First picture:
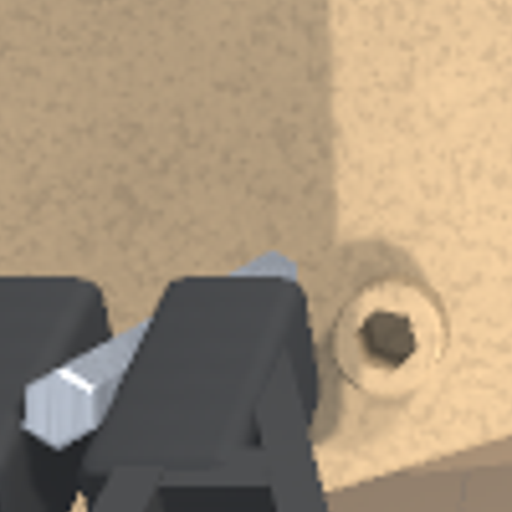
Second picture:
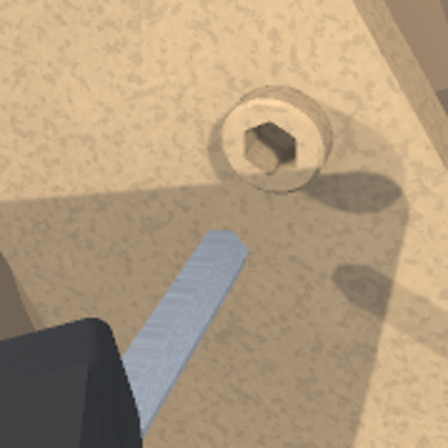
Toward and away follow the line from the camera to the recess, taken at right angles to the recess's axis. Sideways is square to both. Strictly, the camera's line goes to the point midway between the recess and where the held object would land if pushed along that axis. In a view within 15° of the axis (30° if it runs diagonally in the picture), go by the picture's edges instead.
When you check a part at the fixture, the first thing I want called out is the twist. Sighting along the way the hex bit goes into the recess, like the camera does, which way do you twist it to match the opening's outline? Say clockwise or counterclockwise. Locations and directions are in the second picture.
counterclockwise

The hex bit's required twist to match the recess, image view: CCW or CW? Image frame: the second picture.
CCW

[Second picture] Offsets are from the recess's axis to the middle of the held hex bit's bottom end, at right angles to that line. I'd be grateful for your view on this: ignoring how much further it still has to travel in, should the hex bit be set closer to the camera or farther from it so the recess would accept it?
closer

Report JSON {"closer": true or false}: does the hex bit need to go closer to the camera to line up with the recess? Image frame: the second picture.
{"closer": true}

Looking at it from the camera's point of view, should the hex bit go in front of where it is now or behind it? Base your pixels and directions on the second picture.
front

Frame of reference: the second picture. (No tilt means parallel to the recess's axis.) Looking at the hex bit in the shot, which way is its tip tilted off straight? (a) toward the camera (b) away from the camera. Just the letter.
a

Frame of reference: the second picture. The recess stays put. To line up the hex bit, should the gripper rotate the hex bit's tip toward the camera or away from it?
Rotate the tip 2° away from the camera.

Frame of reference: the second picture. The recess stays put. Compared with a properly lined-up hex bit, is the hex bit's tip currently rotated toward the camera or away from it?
The tip is rotated 2° toward the camera.
